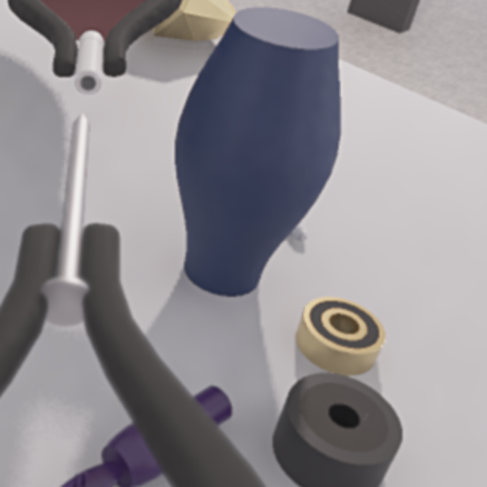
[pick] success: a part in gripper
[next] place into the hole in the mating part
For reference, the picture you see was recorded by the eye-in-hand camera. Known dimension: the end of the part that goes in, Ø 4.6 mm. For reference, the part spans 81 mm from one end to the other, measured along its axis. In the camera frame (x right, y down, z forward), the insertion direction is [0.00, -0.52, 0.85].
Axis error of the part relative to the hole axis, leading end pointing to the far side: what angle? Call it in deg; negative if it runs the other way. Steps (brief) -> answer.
Leading end at x=82, y=114
50 mm back along its center line: x=73, y=213
If it were straight, that would be at x=73, y=212
The difference has a component of 1.5 px to the far side
At about 4.1 px/mm, that's 1.5 / 4.1 = 0.4 mm
Its rear end leans asin(0.4 / 50) = 0° that way
Answer: 0
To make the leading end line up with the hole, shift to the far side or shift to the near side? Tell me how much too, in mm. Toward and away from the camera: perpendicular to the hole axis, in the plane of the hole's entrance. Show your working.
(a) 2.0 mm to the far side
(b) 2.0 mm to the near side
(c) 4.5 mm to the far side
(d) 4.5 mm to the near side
Leading end at x=82, y=114, hole at x=88, y=83
Gap along the axis ≈ 27.7 mm
Pushed straight in, it lands at x=85, y=76
Its miss has a component of 6.3 px to the near side
Scale that way ≈ 3.21 px/mm
Offset = 6.3 / 3.21 = 2.0 mm
Answer: a
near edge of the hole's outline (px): x=88, y=75
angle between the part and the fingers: 0°
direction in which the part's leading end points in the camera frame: [0.00, -0.53, 0.85]
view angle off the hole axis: 22°
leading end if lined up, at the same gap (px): x=84, y=122
